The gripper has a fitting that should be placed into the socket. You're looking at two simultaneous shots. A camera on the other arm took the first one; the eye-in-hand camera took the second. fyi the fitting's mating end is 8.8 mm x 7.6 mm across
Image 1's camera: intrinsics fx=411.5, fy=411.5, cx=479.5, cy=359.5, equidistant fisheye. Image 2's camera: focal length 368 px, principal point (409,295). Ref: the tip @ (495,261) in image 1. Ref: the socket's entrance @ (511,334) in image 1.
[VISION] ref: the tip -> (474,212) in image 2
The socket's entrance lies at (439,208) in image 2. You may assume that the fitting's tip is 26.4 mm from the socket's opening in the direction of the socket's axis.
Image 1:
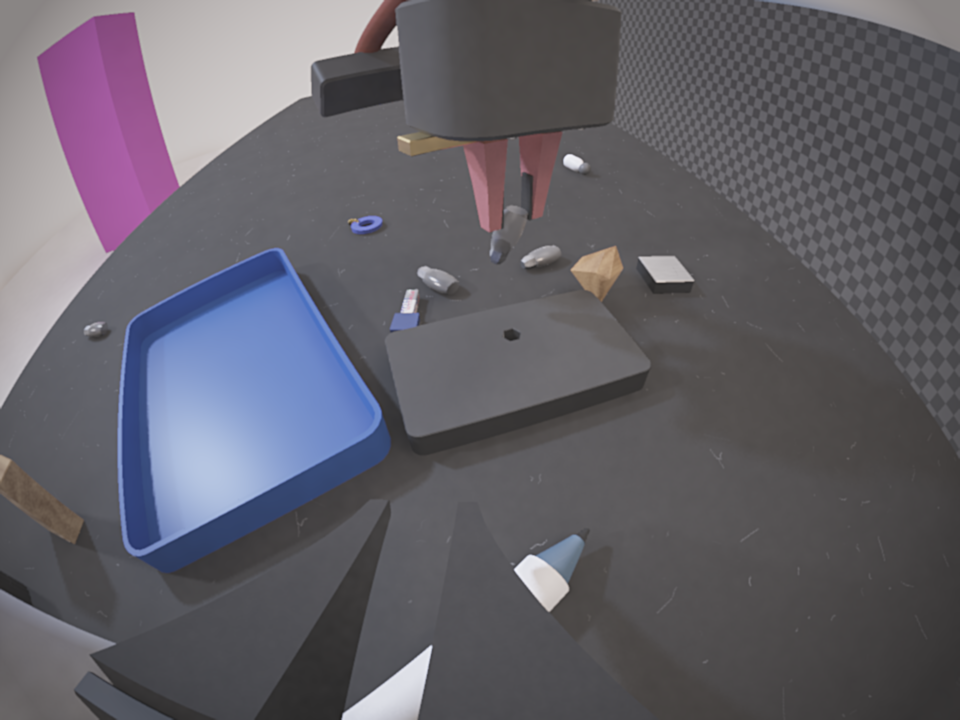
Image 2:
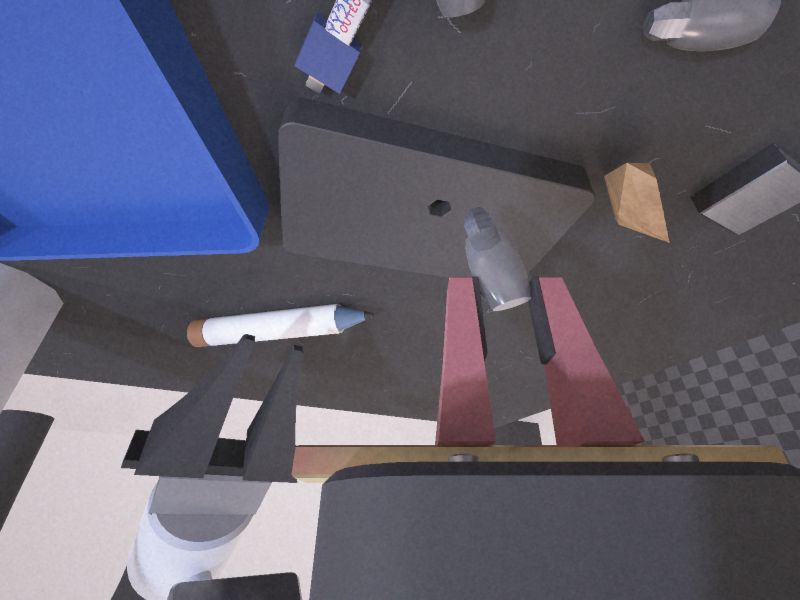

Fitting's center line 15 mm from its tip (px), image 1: (506,236)
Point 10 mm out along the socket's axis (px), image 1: (512,318)
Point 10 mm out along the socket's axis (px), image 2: (440,227)
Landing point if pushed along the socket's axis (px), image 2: (466,155)
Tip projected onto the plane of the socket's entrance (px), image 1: (495,304)

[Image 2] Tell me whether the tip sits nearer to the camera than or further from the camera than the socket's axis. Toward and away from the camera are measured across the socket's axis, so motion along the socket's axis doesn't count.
Nearer

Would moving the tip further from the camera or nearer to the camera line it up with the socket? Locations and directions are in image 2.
Further

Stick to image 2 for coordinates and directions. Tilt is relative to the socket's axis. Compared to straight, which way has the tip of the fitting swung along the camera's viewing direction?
Toward the camera

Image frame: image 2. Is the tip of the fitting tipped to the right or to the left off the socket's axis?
Left

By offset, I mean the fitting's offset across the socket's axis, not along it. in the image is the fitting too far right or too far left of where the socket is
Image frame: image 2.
too far right

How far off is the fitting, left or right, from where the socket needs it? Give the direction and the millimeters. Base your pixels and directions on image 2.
11 mm right

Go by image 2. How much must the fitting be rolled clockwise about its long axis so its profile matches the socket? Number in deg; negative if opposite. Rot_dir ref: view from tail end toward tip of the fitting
+15

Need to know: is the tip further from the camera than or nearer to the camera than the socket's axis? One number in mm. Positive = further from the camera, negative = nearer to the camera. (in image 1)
+24
